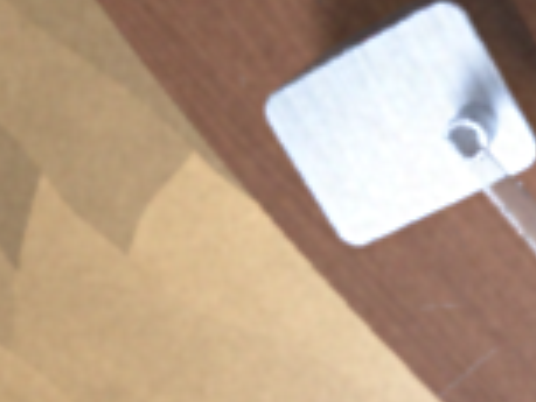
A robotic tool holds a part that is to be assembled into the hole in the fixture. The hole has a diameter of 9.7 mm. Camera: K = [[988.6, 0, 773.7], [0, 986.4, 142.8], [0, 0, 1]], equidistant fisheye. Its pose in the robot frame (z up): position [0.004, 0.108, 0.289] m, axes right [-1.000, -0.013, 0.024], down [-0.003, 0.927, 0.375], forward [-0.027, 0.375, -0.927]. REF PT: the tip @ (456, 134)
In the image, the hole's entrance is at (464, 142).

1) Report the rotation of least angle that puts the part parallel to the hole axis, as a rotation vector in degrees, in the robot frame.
[0, 32, 0]
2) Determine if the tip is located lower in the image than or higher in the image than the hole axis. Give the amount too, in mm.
higher, 4.6 mm
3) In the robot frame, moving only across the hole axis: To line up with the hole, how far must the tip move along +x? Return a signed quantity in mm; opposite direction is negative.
+0.1
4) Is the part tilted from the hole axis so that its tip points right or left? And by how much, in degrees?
left, 32°
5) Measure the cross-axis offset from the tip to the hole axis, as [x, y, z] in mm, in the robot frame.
[0.1, 4.6, 0.0]
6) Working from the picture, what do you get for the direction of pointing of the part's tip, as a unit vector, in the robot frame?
[0.53, -0.01, -0.85]
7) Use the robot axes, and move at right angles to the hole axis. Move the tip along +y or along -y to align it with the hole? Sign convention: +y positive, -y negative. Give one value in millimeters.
+4.6
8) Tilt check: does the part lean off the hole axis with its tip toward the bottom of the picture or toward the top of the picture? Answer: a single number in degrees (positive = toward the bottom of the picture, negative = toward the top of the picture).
-1
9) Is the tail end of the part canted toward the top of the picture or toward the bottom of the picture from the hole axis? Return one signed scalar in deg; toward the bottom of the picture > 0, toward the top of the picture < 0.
+1
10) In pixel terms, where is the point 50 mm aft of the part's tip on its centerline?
(521, 209)
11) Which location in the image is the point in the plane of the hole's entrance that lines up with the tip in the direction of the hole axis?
(462, 125)
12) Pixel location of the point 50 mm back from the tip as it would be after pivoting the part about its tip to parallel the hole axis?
(394, 221)
